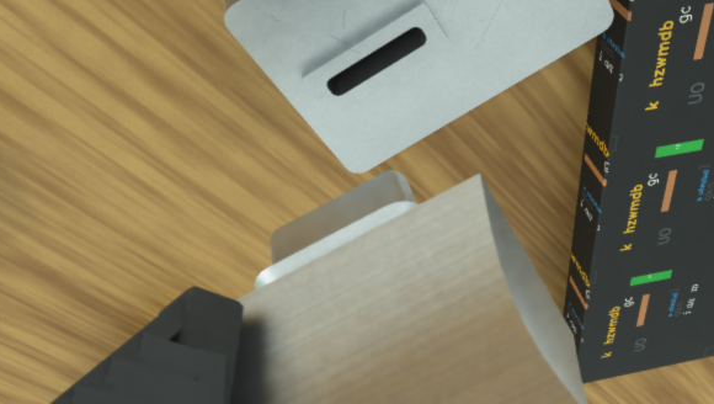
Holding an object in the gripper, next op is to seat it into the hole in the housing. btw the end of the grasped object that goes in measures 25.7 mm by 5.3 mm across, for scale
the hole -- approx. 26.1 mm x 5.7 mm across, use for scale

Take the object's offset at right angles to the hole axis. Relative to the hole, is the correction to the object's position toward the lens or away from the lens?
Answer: Away from the lens
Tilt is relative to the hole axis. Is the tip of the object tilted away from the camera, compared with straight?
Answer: No
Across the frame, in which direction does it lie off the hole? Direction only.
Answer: left
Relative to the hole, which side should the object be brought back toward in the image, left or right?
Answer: Right
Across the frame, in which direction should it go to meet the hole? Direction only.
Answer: right
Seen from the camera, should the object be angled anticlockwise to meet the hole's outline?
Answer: Yes
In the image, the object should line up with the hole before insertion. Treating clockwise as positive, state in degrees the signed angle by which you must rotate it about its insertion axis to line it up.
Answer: -3.5°
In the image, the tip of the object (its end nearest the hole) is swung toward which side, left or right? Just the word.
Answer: left
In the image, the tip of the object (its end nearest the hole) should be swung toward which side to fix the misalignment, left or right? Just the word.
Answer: right
